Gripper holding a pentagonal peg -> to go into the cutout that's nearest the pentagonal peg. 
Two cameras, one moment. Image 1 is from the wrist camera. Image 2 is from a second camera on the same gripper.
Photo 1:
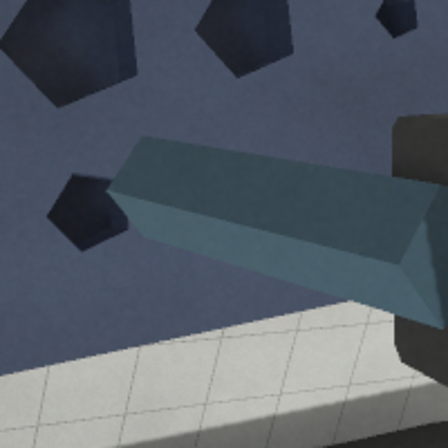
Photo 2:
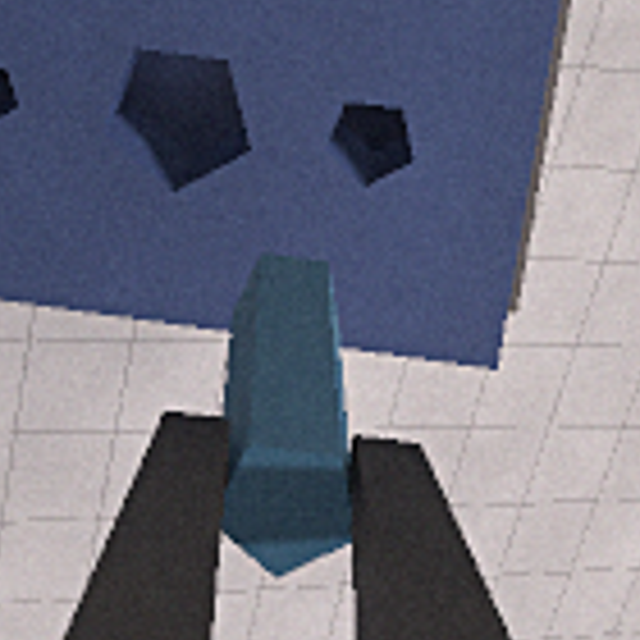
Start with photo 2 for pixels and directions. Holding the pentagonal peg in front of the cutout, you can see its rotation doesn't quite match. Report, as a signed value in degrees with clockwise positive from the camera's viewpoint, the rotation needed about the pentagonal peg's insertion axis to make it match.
-3 degrees
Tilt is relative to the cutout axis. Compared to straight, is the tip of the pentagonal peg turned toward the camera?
No
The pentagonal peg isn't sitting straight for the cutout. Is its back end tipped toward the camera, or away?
Toward
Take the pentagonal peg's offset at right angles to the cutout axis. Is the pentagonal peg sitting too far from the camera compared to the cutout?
Yes
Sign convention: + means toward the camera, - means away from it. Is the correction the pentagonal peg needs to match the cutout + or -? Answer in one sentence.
The correction is +.
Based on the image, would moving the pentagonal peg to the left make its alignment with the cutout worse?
Yes
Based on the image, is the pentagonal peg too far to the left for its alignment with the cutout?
Yes
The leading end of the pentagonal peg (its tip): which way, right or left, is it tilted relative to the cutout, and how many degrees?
Left, 5°
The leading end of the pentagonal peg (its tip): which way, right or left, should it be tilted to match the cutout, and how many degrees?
Right, 5°
